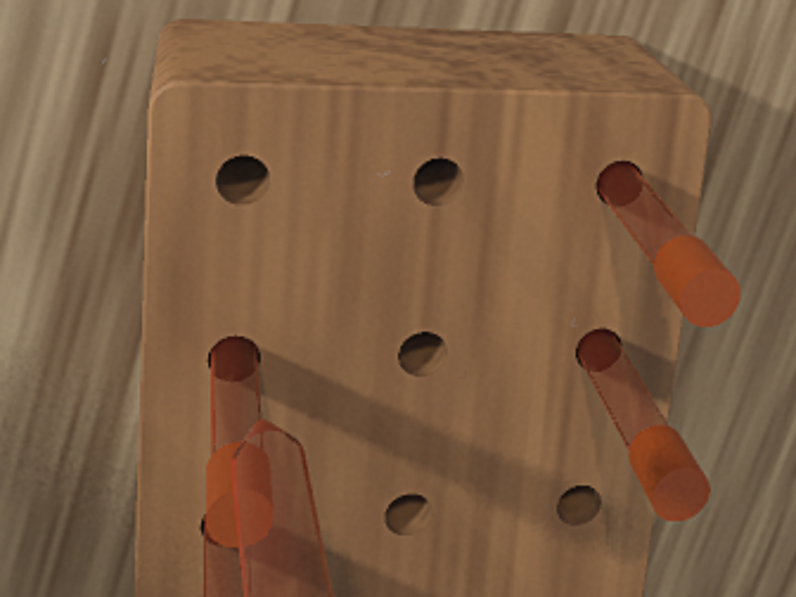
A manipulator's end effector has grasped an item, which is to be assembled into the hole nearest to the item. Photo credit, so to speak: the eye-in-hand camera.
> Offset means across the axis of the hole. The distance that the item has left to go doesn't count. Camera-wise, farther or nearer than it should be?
Nearer
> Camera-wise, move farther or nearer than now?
Farther
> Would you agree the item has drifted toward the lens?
Yes
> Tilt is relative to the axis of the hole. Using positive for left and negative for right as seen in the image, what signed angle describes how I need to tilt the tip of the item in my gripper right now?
-3°
